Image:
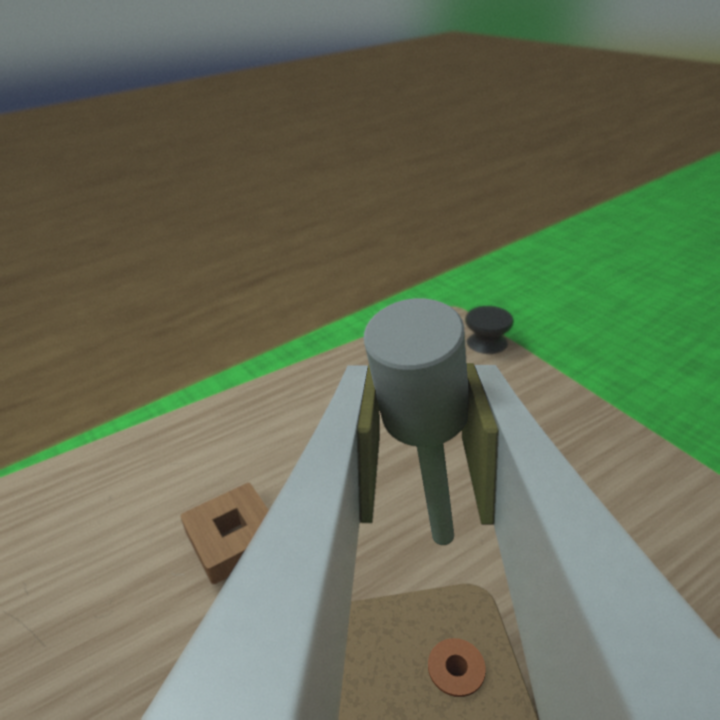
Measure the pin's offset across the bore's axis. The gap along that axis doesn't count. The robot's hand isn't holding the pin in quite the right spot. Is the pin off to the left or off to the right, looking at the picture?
It's off to the left.
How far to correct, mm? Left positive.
-6.0 mm
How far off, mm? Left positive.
6.0 mm
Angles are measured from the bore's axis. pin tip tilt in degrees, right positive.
5.1
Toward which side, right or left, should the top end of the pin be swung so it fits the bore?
right
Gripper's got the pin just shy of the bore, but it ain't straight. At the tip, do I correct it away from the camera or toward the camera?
Toward
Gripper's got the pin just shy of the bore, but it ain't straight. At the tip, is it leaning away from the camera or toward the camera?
Away
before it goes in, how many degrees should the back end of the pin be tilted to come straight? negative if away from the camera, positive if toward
-11.2°
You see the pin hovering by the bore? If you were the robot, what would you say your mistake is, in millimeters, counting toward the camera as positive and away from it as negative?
-11.2 mm
